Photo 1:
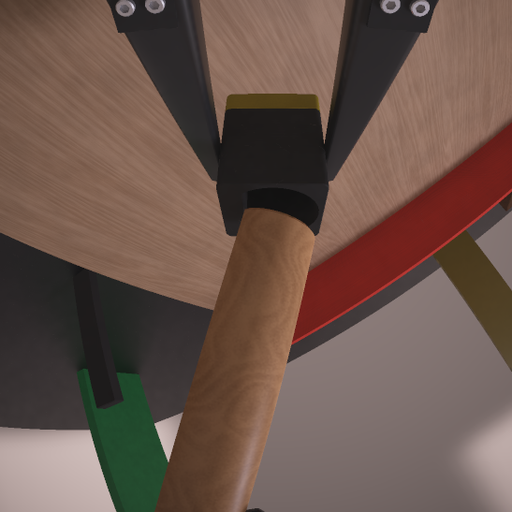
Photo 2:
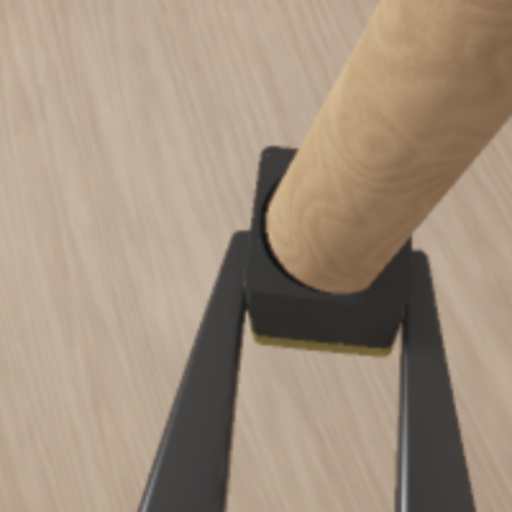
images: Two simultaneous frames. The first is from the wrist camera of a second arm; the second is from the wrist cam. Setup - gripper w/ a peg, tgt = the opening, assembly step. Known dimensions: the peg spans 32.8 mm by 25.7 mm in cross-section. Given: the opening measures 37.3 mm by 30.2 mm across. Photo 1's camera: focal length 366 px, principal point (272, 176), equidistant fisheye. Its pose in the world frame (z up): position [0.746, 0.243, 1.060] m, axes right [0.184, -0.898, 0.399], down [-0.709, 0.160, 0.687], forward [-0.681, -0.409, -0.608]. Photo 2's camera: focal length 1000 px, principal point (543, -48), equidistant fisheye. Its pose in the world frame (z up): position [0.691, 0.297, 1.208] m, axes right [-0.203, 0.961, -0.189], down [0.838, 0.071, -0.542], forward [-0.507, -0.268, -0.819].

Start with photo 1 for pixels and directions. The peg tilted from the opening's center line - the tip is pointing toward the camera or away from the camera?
toward
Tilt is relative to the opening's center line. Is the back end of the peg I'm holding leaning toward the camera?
No.
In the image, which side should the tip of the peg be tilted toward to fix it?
Left
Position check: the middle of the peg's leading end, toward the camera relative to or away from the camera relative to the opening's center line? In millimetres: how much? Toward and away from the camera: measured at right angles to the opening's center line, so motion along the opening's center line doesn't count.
toward, 6.0 mm
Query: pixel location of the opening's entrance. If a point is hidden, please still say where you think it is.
(272, 213)
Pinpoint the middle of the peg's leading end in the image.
(272, 227)
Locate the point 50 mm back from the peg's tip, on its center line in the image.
(236, 359)
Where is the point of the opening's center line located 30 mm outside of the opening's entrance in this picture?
(272, 284)
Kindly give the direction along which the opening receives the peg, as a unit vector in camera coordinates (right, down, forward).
[0.00, -0.81, 0.59]
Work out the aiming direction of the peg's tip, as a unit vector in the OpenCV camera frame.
[0.24, -0.83, 0.51]
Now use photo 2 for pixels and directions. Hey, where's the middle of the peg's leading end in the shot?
(331, 232)
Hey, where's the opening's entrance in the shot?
(332, 224)
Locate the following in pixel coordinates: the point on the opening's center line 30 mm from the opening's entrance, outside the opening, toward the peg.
(336, 175)
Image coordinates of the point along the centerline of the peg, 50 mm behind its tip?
(400, 132)
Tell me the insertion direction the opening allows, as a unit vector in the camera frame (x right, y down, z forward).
[-0.22, 0.61, 0.76]
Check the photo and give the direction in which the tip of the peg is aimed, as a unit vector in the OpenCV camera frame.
[-0.44, 0.62, 0.65]
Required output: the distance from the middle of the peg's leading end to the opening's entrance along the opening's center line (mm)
9.6 mm
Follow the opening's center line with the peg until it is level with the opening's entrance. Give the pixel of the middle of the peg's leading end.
(330, 246)
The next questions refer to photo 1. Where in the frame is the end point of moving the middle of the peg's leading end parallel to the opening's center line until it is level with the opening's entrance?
(272, 206)
